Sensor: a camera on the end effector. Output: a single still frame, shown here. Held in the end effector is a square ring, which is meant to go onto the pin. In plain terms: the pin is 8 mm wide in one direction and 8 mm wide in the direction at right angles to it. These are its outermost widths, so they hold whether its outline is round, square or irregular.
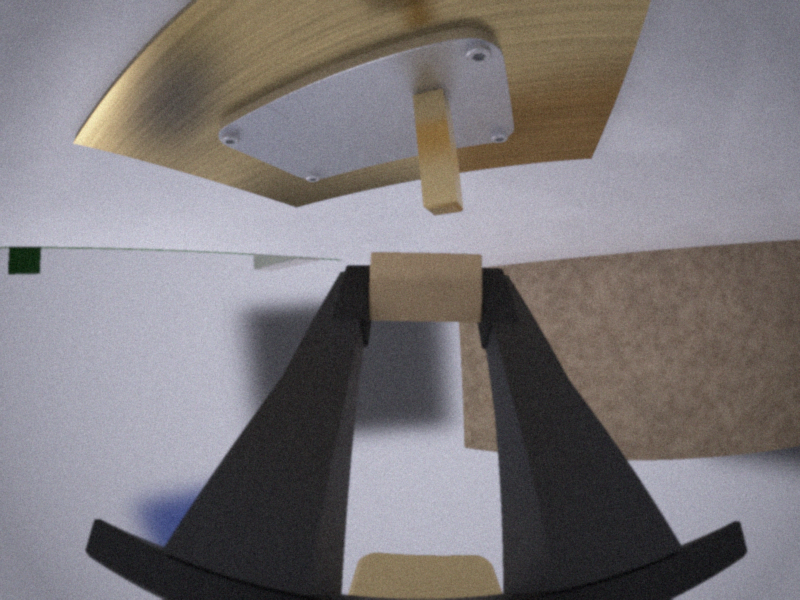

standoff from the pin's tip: 11.6 mm
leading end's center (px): [425, 259]
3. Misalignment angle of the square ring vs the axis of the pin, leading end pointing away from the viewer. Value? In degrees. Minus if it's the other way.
1
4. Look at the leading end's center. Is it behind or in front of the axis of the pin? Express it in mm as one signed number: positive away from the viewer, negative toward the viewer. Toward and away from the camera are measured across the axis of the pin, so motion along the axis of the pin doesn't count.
-2.2
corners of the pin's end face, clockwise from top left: [426, 209], [455, 205], [460, 212], [434, 215]
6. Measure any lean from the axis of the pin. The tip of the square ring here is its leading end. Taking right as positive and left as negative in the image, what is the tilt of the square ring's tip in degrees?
5°
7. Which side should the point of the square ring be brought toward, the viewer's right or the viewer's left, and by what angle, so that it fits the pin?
The viewer's left, 5°
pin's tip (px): [444, 210]
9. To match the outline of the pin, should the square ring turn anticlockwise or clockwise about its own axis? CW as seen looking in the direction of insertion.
anticlockwise
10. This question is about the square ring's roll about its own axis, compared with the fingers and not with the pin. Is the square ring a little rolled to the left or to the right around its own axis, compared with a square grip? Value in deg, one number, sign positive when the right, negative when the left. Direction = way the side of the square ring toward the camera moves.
-1
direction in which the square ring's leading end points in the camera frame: [0.02, -1.00, 0.01]
